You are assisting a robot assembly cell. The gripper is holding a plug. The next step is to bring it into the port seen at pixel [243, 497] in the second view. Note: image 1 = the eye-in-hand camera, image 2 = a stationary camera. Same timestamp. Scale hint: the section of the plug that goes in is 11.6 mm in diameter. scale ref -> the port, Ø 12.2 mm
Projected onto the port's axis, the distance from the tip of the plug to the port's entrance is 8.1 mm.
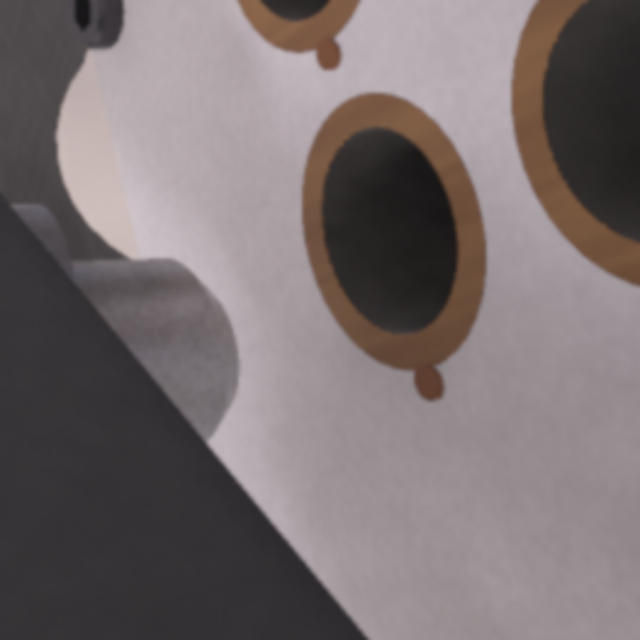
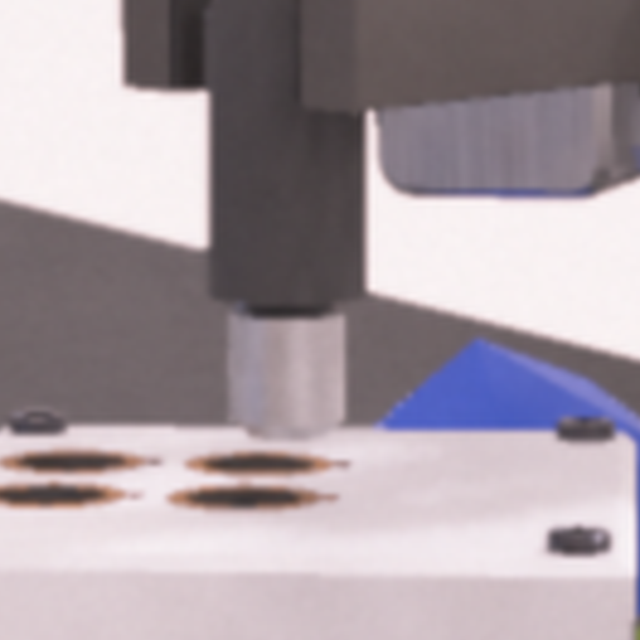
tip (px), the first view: (203, 349)
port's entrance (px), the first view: (385, 229)
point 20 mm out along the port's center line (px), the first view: (55, 243)
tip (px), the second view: (286, 434)
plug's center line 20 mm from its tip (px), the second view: (287, 233)
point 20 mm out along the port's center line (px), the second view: (243, 302)
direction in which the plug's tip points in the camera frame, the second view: [0.00, 0.96, 0.29]
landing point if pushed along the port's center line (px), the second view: (286, 514)
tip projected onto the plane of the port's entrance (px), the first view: (326, 343)
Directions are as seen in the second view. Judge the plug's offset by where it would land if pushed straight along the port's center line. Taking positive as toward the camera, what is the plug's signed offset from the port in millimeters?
+9.2 mm
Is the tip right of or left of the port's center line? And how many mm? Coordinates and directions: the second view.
4.3 mm right
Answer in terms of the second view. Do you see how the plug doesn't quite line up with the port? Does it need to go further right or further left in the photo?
It needs to go further left.
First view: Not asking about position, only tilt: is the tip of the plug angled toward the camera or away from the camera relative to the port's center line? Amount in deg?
0 degrees
